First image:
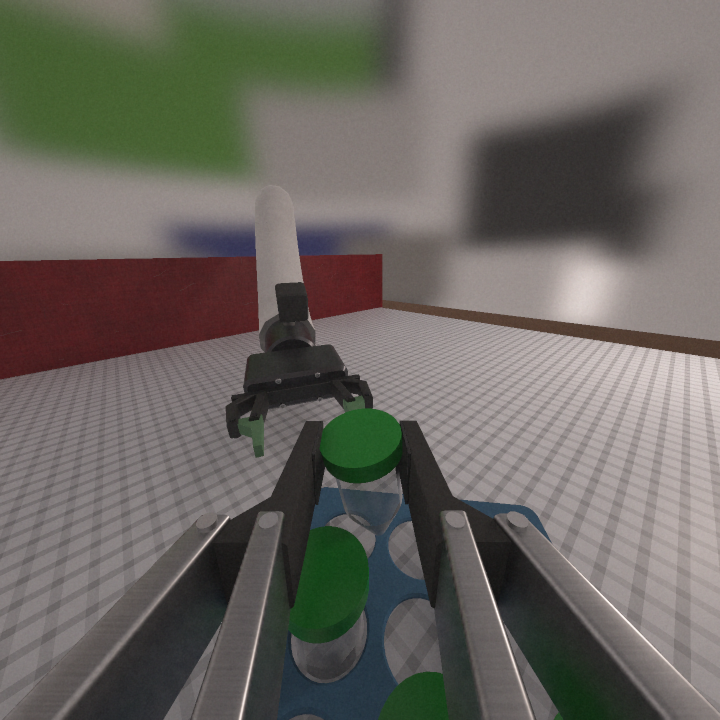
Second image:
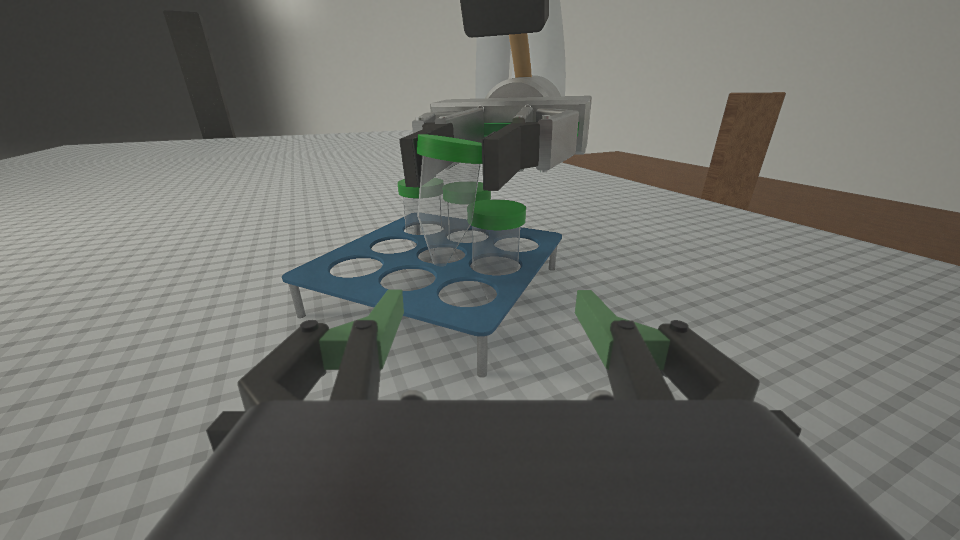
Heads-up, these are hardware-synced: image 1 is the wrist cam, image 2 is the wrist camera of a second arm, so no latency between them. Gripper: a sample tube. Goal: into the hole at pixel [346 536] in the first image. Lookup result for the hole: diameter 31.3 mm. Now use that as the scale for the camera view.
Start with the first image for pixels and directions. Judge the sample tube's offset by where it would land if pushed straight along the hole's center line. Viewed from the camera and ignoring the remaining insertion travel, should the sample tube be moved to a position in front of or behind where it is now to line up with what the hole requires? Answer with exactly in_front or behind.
behind
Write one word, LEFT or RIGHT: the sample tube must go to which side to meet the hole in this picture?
LEFT
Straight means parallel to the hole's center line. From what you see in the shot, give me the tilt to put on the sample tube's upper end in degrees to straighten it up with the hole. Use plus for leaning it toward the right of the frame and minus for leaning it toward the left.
7°
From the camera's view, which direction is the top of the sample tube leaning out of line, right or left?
Left
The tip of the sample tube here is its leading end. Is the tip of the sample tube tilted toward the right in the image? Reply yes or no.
yes
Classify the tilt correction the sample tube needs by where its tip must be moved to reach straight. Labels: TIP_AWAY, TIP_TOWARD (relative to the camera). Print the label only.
TIP_TOWARD
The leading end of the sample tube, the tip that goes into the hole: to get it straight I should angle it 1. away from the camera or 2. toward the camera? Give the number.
2
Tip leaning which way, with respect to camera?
Away from the camera.
